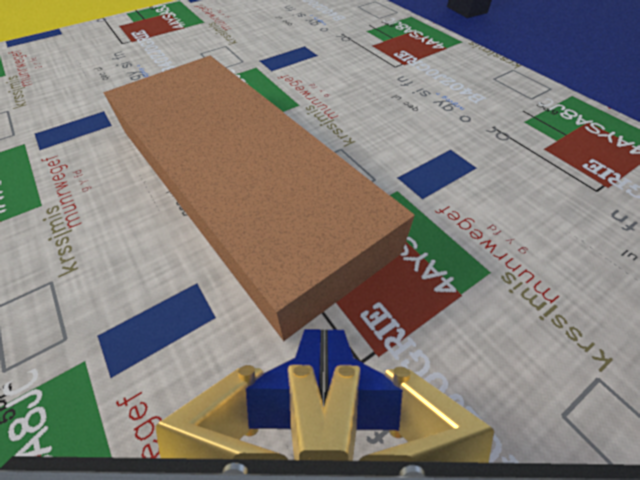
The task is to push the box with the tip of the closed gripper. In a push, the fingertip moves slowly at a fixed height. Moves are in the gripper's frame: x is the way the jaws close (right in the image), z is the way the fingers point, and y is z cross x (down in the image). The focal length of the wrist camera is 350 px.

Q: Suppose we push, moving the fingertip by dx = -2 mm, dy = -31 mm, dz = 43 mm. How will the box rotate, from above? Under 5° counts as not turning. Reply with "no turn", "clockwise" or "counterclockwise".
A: counterclockwise
